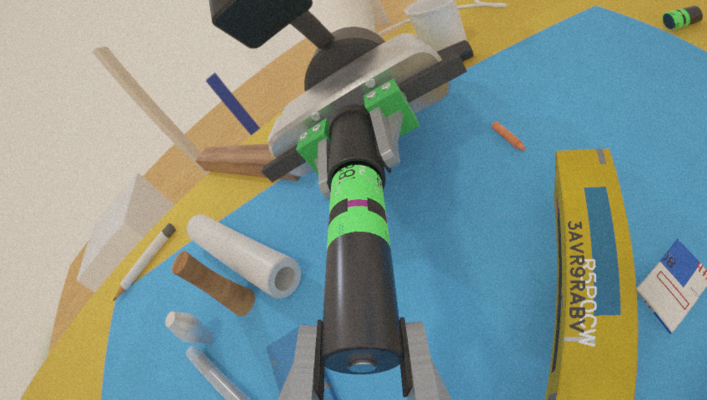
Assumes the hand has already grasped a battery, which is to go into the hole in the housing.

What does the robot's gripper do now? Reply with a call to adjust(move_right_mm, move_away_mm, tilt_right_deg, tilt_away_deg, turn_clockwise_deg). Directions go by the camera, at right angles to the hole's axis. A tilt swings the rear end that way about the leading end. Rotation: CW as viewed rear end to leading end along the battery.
adjust(0.0, -0.2, 0, 0, 0)
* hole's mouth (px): (356, 182)
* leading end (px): (356, 185)
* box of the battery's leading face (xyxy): [331, 164, 381, 204]
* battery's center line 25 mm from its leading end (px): (358, 235)
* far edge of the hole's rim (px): (357, 201)
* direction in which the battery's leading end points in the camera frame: [-0.01, -0.63, 0.77]
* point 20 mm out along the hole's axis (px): (357, 219)
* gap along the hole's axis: 1.8 mm
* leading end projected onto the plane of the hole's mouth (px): (356, 182)
